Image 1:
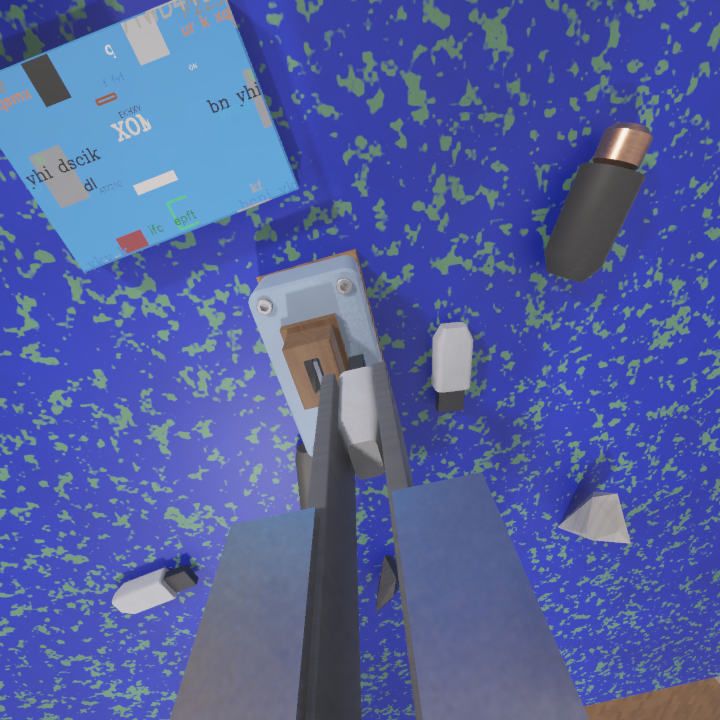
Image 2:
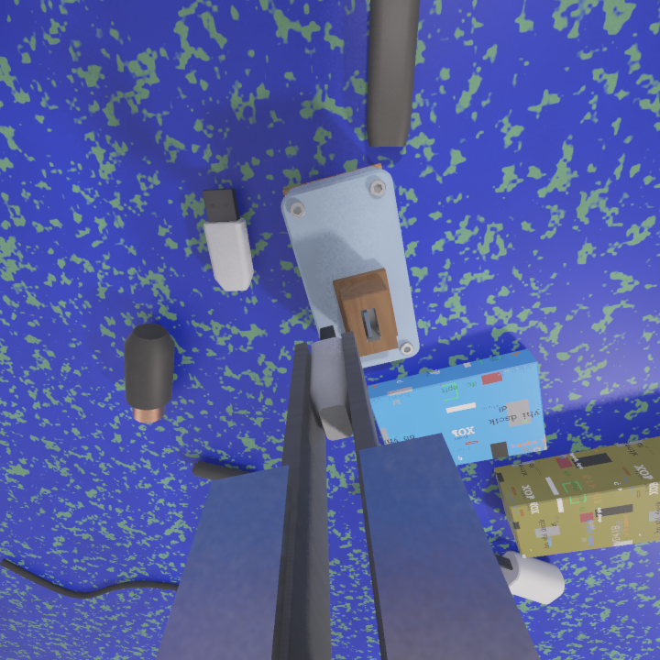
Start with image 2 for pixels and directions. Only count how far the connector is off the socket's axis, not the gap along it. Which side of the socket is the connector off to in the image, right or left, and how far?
Left, 14.5 mm
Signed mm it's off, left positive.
14.5 mm
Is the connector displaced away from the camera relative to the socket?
Yes
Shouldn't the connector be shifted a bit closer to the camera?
Yes
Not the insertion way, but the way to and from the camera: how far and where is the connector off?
1.2 mm too far from the camera
